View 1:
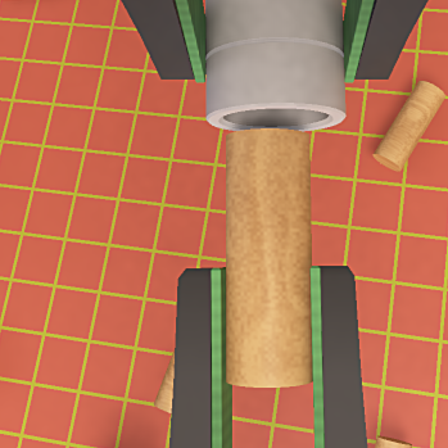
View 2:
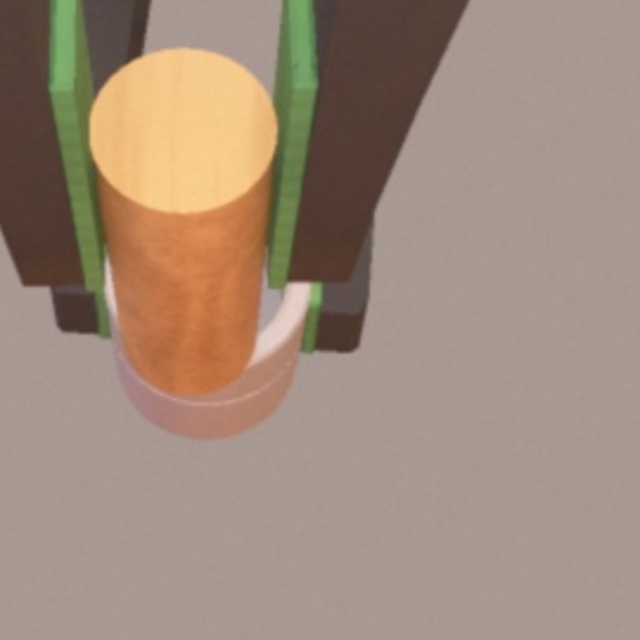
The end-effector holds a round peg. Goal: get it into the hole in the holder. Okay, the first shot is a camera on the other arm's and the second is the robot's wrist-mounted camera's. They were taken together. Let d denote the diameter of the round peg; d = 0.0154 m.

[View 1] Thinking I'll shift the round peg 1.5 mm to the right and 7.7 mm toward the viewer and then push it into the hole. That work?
Yes. It's already straight, so go ahead.
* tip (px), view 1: [267, 136]
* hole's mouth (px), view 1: [275, 120]
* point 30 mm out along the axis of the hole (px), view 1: [279, 297]
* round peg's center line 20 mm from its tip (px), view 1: [268, 246]
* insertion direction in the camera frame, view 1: [-0.02, -0.99, 0.15]
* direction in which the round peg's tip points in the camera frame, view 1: [-0.01, -0.99, 0.15]
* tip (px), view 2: [189, 331]
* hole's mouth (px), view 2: [207, 275]
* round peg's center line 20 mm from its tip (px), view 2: [186, 253]
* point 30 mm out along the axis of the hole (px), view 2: [210, 140]
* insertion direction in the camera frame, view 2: [-0.01, 0.33, 0.94]
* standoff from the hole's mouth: 1.3 mm
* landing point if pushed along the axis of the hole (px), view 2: [189, 336]
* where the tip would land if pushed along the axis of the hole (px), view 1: [267, 129]

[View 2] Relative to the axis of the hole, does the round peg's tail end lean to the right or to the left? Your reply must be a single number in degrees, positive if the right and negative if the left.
0
